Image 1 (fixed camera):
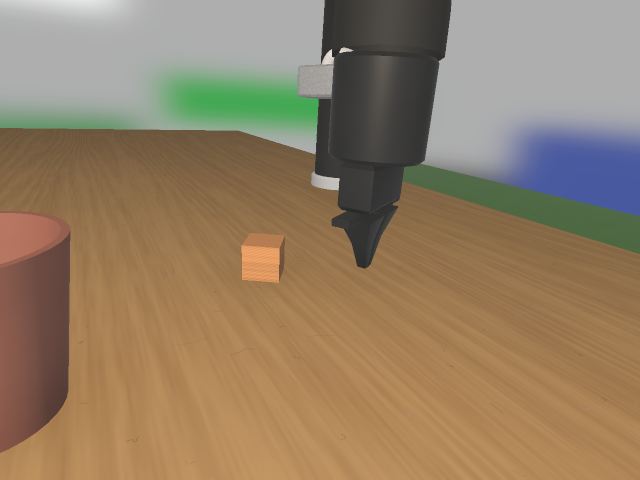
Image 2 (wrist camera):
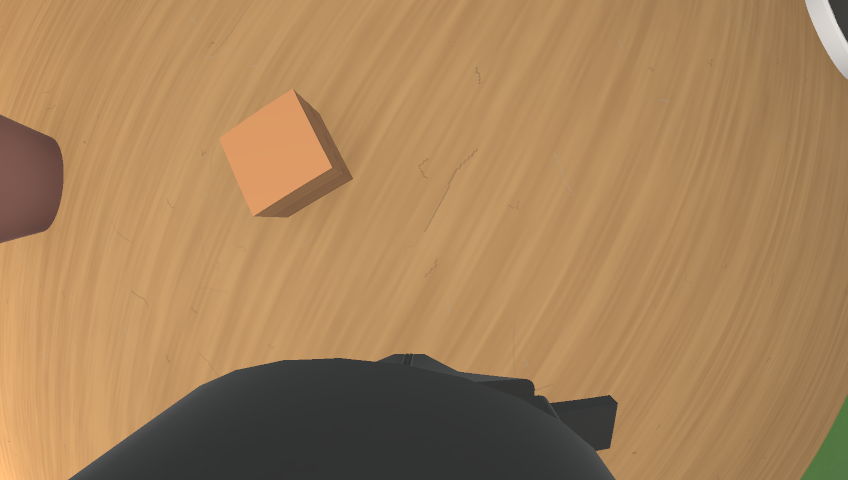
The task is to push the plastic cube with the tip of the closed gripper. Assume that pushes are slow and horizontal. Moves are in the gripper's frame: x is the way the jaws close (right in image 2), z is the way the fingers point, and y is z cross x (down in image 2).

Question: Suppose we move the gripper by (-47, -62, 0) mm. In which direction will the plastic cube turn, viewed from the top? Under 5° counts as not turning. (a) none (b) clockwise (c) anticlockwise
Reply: b

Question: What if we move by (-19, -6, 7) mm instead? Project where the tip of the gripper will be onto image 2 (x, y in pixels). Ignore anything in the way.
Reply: (360, 341)
